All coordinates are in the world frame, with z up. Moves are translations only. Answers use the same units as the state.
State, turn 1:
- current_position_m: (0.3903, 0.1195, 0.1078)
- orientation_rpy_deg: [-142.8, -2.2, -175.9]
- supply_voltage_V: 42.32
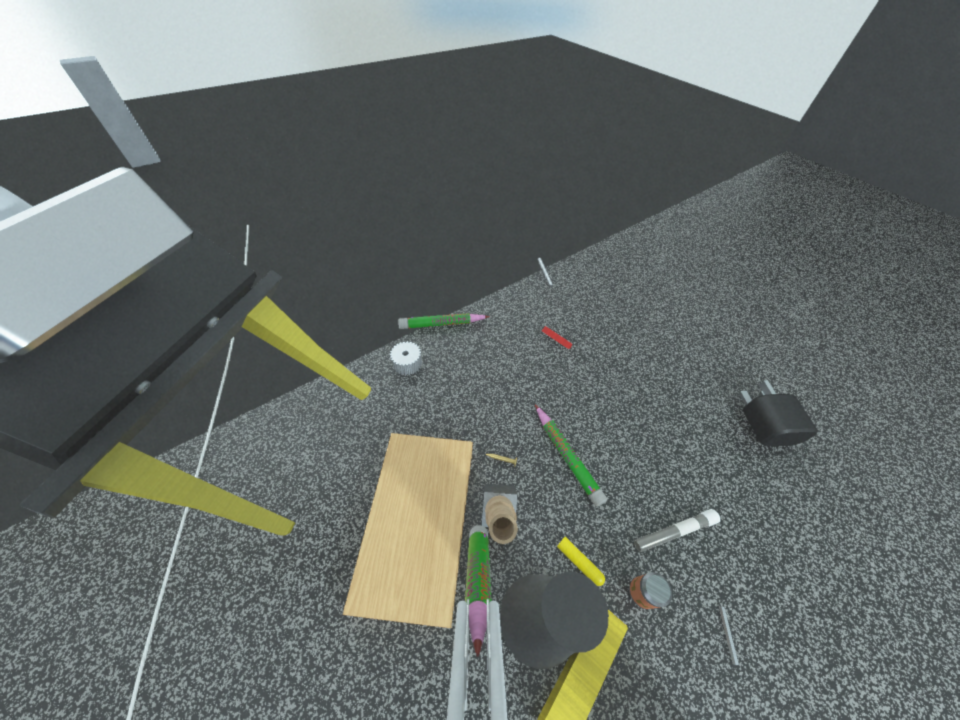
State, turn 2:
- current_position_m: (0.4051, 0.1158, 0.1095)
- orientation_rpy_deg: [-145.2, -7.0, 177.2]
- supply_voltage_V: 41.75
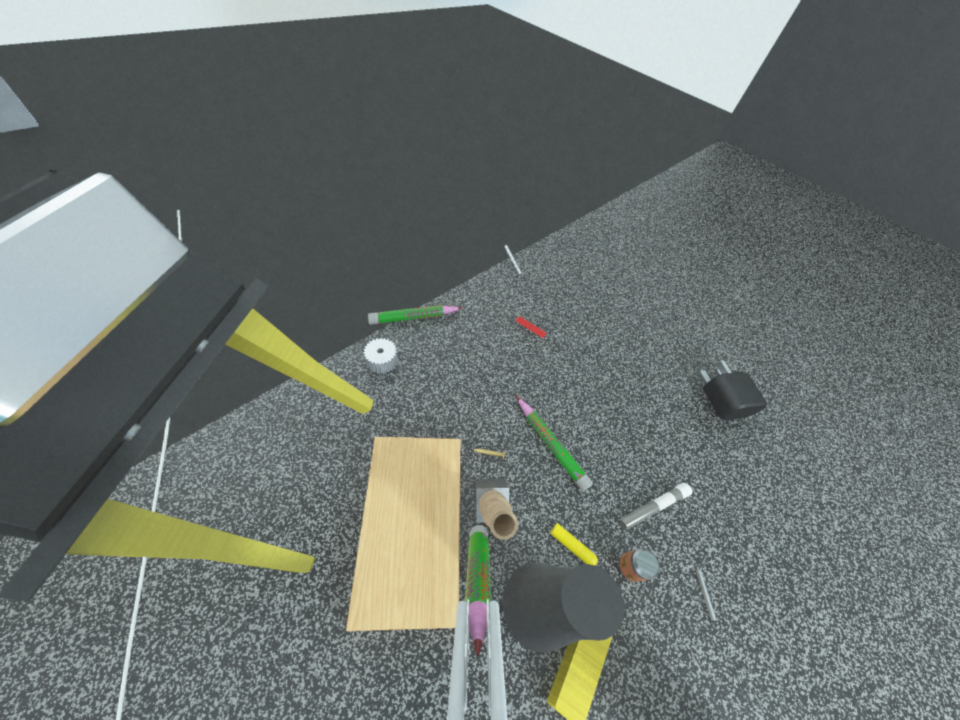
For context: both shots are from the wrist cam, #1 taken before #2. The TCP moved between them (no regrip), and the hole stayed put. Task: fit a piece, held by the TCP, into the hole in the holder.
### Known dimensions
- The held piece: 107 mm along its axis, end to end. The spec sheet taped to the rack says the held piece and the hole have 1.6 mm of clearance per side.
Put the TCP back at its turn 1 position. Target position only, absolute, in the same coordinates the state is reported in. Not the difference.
(0.3903, 0.1195, 0.1078)
